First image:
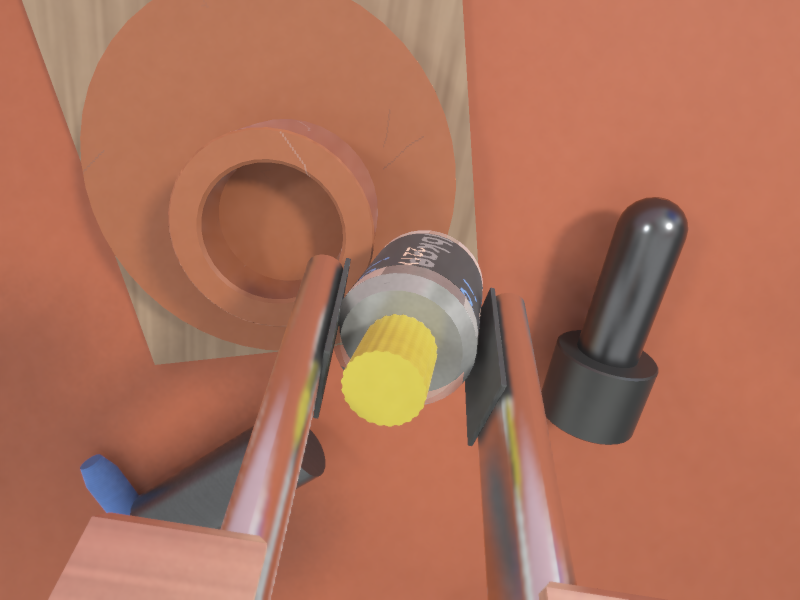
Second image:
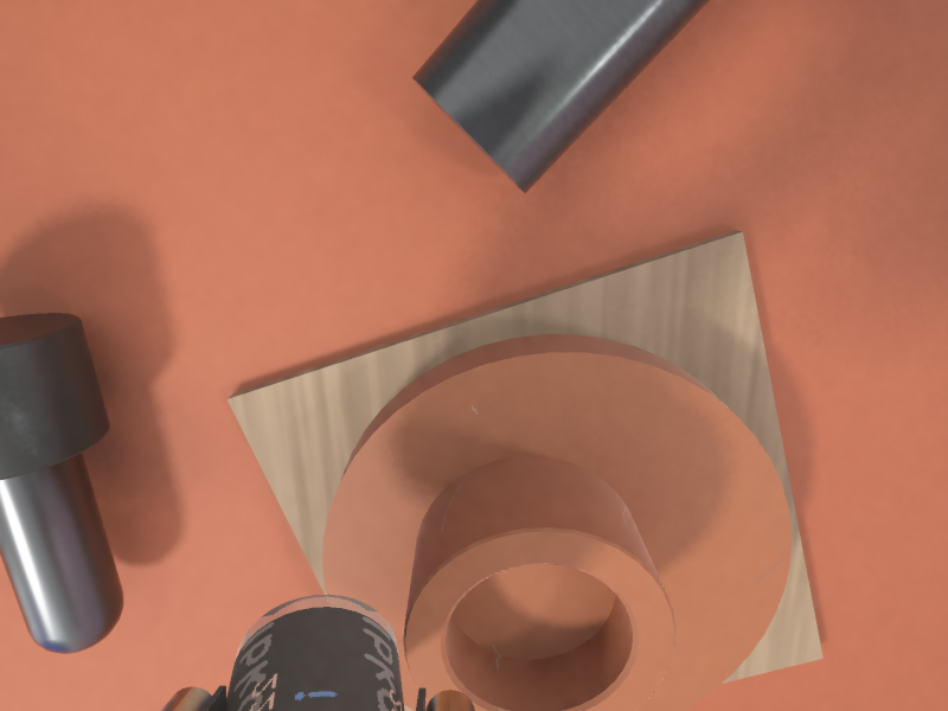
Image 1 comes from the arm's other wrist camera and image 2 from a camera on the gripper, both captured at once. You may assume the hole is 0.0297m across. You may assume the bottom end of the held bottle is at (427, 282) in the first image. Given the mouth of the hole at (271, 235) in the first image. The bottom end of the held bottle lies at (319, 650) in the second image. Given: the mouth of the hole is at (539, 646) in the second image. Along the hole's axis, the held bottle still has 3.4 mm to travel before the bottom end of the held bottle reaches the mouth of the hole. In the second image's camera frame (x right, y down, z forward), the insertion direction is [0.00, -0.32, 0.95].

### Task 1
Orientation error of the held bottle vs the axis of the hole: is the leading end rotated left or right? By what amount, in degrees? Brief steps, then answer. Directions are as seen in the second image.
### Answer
Leading end at (319, 650)
10 mm back along its center line: (316, 706)
If it were straight, that would be at (301, 708)
The difference has a component of 14.3 px right
At about 7.43 px/mm, that's 14.3 / 7.43 = 1.9 mm
Its rear end leans asin(1.9 / 10) = 11° that way, so its leading end points left
Final answer: Left, 11 deg

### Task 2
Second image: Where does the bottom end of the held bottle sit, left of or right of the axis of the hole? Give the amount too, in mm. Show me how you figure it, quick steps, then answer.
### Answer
Leading end at (319, 650), hole at (539, 646)
Gap along the axis ≈ 3.4 mm
Pushed straight in, it lands at (324, 633)
Its miss has a component of 215.4 px left
Scale that way ≈ 6.37 px/mm
Offset = 215.4 / 6.37 = 33.8 mm
Final answer: Left, 33.8 mm

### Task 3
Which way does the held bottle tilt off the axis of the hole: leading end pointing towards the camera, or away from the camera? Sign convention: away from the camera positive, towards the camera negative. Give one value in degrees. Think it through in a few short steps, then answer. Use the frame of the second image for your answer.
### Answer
Leading end at (319, 650)
10 mm back along its center line: (316, 706)
If it were straight, that would be at (301, 708)
The difference has a component of 1.5 px towards the camera
At about 5.63 px/mm, that's 1.5 / 5.63 = 0.3 mm
Its rear end leans asin(0.3 / 10) = 2° that way, so its leading end points away from the camera
Final answer: 2
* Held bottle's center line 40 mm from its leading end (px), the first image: (387, 379)
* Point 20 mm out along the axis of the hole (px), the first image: (245, 268)
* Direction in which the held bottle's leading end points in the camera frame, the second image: [-0.19, -0.30, 0.93]
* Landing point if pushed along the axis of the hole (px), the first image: (426, 276)

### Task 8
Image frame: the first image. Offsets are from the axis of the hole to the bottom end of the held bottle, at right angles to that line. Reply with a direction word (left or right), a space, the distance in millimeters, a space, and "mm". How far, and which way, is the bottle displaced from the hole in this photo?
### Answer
right 33.8 mm
